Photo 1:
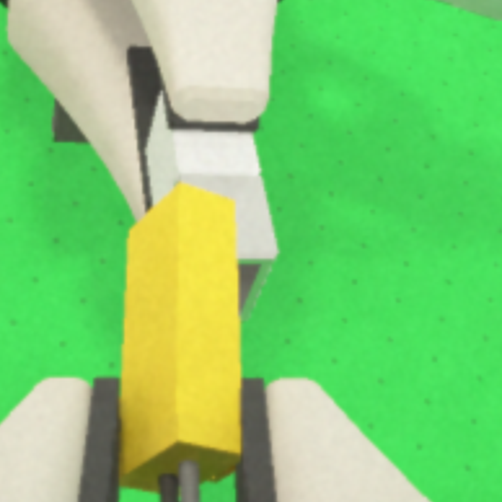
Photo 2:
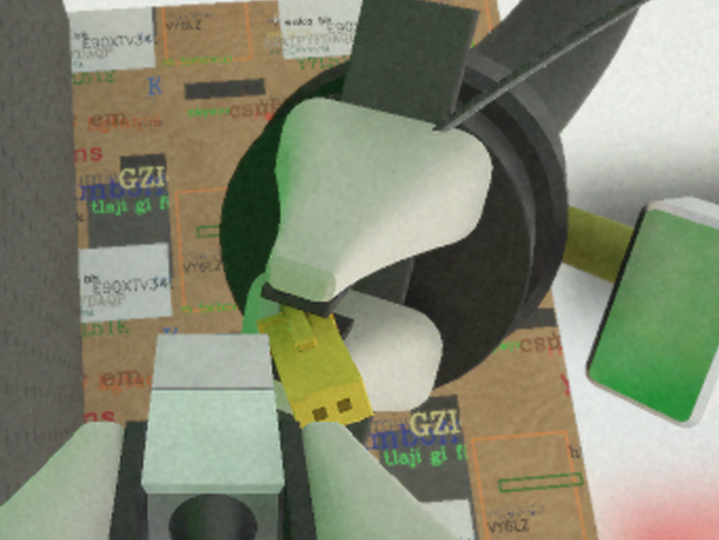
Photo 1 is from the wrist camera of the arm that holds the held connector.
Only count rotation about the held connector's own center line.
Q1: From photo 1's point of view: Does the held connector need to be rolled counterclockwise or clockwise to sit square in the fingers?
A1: Counterclockwise
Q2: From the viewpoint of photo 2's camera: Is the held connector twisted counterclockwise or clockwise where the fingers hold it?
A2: Counterclockwise
